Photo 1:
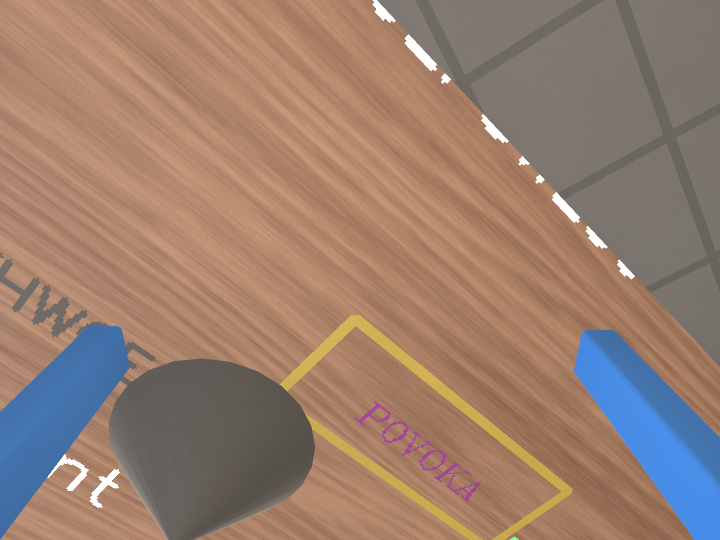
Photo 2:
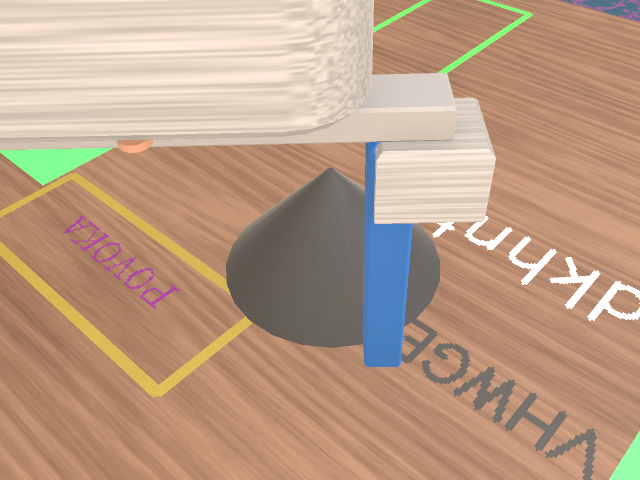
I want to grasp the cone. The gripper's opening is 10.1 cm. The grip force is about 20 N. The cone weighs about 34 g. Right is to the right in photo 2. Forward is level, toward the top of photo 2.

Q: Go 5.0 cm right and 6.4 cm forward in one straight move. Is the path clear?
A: Yes
